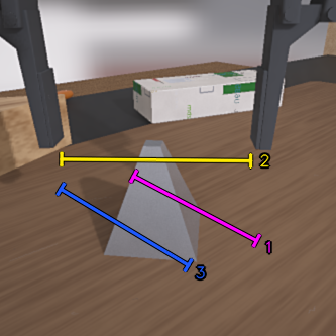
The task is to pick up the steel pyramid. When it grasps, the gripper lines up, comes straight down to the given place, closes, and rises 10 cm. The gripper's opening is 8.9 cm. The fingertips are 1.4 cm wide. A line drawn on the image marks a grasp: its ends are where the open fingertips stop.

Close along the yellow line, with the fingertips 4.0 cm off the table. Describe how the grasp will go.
It's held firmly, and lifts cleanly.
